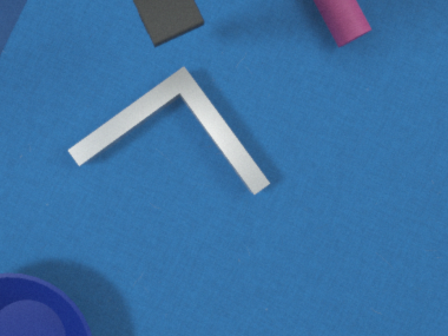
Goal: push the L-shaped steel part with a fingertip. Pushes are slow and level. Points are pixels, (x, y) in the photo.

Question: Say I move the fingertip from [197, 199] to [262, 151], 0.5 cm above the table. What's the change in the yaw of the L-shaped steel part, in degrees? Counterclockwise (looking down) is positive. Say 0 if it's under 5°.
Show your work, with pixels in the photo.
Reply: In the photo, it goes mostly right.
The center of mass is at [175, 127].
The push's line passes below the center of mass.
Pushing right, below the center of mass, turns it counterclockwise.
Answer: 23
